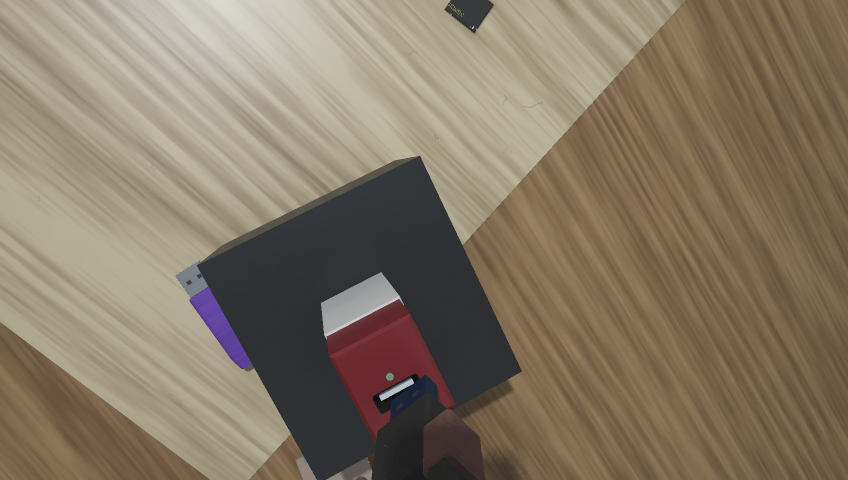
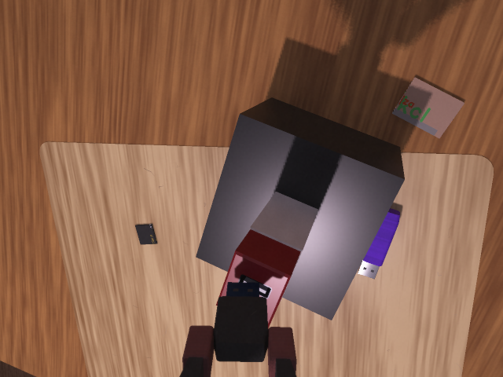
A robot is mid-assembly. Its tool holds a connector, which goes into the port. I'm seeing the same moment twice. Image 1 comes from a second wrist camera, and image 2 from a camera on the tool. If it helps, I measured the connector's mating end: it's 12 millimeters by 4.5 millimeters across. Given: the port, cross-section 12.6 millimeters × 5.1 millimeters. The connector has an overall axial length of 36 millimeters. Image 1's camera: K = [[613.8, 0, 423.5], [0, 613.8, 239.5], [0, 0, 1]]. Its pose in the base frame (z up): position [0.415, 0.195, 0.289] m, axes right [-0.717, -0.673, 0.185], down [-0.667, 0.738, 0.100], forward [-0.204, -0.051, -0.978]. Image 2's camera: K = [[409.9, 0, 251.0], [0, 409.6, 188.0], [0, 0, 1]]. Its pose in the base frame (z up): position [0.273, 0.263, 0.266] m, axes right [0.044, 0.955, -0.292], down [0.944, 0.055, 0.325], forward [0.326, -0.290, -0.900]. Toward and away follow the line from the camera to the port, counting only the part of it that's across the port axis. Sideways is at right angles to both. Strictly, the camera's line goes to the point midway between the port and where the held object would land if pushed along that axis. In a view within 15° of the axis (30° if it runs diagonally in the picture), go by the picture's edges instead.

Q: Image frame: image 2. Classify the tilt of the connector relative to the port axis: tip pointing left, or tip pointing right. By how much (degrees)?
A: 14° left
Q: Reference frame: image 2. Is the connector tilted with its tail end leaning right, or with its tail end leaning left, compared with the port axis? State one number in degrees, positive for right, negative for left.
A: 14
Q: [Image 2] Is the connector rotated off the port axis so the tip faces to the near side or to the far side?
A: Far side
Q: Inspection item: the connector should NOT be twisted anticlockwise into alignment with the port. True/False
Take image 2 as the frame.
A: True
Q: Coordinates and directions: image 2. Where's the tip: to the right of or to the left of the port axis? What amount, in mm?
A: 3.7 mm left
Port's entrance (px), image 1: [398, 393]
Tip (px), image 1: [414, 393]
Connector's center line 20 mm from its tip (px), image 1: [412, 442]
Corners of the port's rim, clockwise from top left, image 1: [372, 397], [415, 374], [424, 390], [381, 413]
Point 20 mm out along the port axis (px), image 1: [411, 423]
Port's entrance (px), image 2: [254, 286]
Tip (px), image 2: [243, 287]
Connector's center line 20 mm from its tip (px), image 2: [241, 319]
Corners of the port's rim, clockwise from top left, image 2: [241, 274], [271, 288], [267, 298], [238, 284]
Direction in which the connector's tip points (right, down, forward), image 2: [0.01, -0.32, 0.95]
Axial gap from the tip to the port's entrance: 3.8 mm
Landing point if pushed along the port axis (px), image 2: [246, 281]
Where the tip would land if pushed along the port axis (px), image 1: [411, 388]
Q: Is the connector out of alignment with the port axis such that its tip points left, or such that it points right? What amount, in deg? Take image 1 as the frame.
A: 15° right
